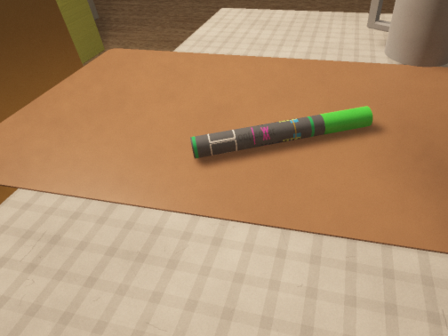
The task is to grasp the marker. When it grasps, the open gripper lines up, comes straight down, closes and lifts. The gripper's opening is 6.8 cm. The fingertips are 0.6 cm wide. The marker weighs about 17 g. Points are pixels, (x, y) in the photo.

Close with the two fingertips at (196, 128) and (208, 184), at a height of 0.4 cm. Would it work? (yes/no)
yes
